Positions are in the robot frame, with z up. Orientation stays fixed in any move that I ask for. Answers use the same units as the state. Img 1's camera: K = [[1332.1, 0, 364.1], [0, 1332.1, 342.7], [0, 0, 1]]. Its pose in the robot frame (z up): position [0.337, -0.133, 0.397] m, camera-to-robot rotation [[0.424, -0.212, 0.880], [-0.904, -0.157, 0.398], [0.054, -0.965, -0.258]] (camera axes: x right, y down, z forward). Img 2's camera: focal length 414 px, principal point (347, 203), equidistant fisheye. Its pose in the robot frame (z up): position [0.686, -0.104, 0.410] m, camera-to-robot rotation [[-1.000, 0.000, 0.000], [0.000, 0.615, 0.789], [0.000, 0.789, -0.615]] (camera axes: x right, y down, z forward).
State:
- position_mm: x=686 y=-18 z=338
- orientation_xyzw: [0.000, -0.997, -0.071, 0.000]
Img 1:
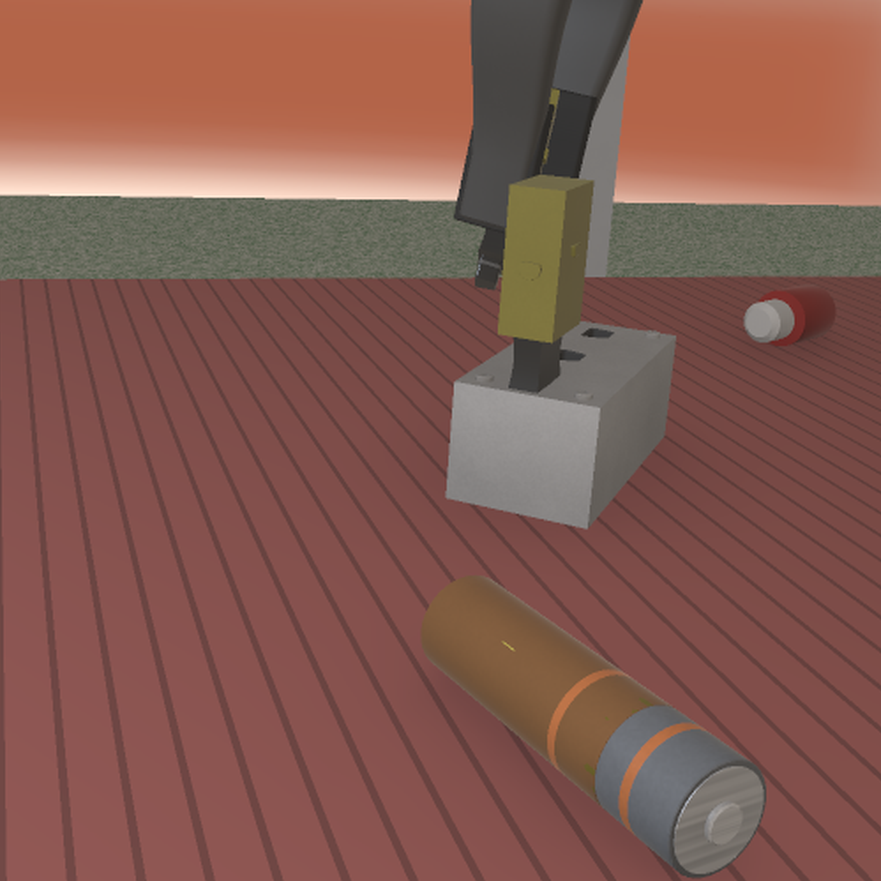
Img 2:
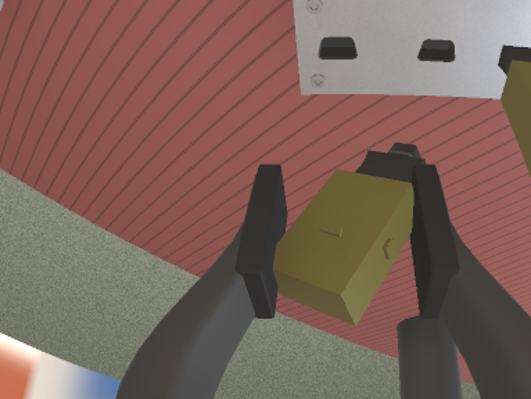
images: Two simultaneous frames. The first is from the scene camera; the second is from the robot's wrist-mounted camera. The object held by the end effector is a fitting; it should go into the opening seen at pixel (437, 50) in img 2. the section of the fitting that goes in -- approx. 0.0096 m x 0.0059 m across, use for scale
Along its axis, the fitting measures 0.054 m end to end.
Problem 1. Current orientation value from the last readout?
[0.000, -0.997, -0.071, 0.000]

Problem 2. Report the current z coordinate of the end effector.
338

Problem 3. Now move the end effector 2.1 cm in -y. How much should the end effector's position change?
x=0 y=-21 z=0

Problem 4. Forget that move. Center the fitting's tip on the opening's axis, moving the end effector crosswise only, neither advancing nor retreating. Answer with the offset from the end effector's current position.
x=-8 y=-27 z=0
